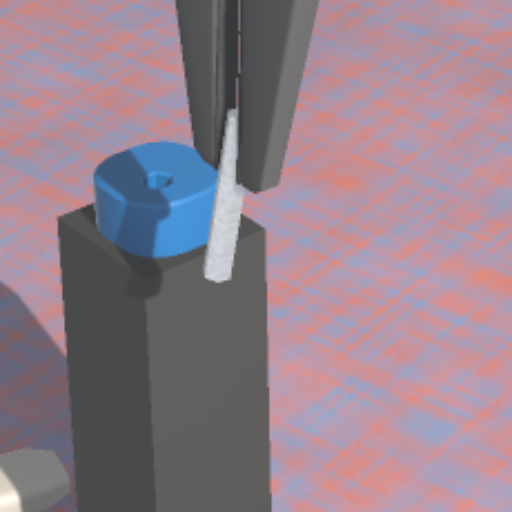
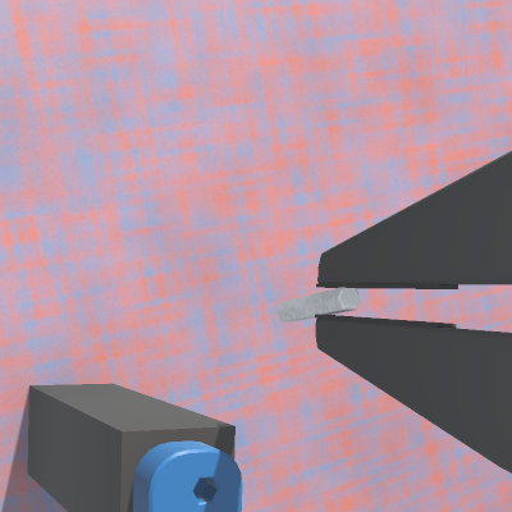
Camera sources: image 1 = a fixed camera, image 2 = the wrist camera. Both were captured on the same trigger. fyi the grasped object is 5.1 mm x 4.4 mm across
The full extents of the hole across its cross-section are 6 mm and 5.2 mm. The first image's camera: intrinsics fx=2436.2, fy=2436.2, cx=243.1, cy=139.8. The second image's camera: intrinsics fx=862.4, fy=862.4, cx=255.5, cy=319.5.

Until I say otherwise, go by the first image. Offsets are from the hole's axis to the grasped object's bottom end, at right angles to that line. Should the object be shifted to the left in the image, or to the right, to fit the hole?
It should be shifted to the left.
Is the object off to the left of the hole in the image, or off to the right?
It's off to the right.
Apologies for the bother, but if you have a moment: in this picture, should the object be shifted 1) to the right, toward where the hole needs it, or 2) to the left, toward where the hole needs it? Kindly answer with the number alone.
2
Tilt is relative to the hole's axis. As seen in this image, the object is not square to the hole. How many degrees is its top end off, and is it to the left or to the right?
9.2 degrees, to the right
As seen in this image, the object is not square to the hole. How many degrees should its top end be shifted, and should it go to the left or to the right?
9.2 degrees, to the left
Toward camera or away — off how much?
41.8 mm toward the camera.
